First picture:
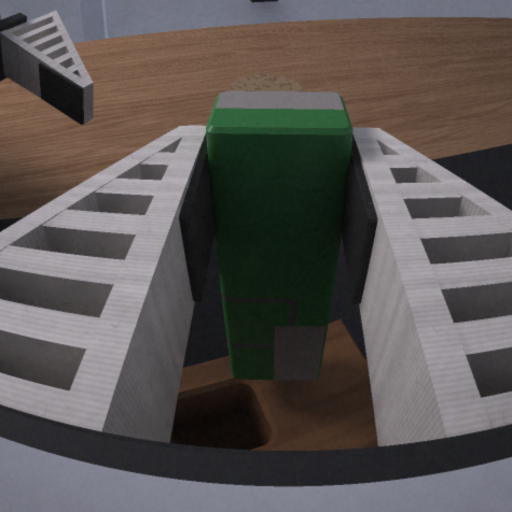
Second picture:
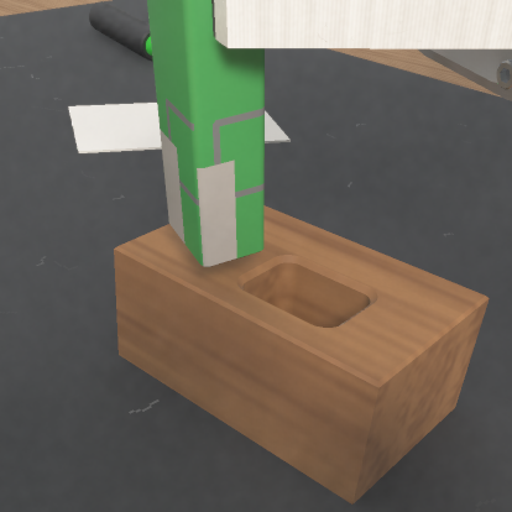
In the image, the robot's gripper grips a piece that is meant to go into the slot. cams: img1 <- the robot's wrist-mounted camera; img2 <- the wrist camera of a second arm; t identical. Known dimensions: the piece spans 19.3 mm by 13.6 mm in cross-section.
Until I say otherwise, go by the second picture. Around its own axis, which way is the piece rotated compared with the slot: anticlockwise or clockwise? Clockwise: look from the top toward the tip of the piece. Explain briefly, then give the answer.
Across its tip, its midline runs from [187, 244] to [242, 228]
Matched to the slot, that would run from [194, 250] to [235, 223]
So it's rolled about 24° clockwise
So: clockwise
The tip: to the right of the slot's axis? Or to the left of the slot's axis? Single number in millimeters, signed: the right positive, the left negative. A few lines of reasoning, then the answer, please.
Tip at [215, 236], slot at [306, 288]
Gap along the axis ≈ 8.2 mm
Pushed straight in, it lands at [213, 271]
Its miss has a component of 93.8 px to the left
Scale that way ≈ 4.85 px/mm
Offset = 93.8 / 4.85 = 19.3 mm
So: -19.3
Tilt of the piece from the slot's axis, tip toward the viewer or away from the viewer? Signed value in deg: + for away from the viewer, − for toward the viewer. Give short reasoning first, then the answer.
If it were straight, the piece would be seen about 63° from end-on
It's seen about 56° from end-on
Its top leans 63 - 56 = 7° toward the viewer, so its tip points away from the viewer
So: 7
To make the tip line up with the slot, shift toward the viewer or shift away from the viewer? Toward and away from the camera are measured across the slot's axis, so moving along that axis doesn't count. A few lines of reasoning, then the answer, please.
The second picture: tip at [215, 236], slot at [306, 288]
The first picture: tip at [275, 356], slot at [215, 422]
Let g be the gap along the axis, d the offset away from the second picture's camera, and s the offset to the right in the second picture
s ≈ -19.3 mm
In the second picture it looks 8.2 mm out along the axis: 0.86 g + 0.51 d + 0.04 s = 8.2
In the first picture it looks 13.4 mm out along the axis: 0.28 g - 0.65 d - 0.7 s = 13.4
Solving: g = 8.2 mm, d = 3.7 mm
So: toward
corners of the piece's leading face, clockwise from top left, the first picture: [238, 334], [314, 335], [316, 379], [234, 377]
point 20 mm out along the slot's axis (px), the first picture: [210, 394]
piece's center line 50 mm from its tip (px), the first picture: [278, 177]
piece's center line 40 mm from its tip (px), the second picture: [205, 34]
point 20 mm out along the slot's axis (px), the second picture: [318, 197]
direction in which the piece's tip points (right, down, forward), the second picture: [0.07, 0.73, 0.68]
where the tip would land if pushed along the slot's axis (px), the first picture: [273, 370]
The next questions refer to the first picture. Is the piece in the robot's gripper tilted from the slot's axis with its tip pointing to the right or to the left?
right
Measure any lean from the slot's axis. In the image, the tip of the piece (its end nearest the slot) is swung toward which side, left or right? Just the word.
right
